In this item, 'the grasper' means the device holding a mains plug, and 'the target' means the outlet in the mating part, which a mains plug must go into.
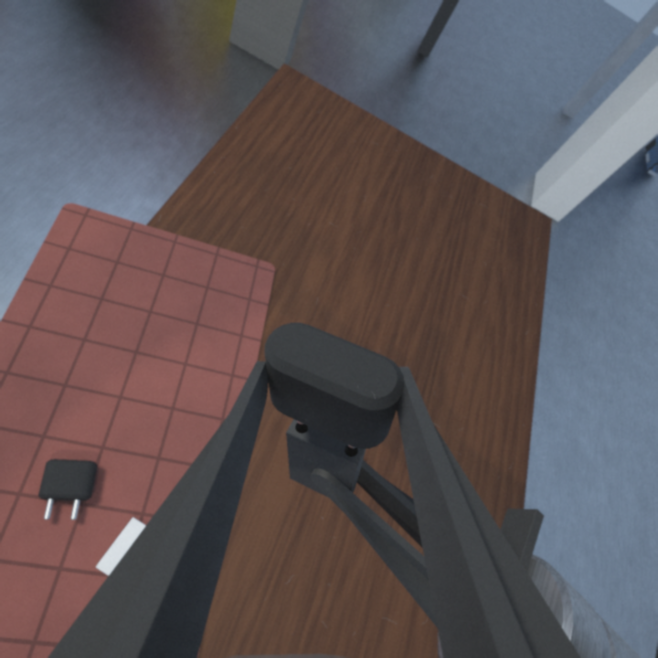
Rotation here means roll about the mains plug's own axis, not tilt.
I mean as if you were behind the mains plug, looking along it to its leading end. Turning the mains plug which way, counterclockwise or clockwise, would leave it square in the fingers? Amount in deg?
23 degrees counterclockwise
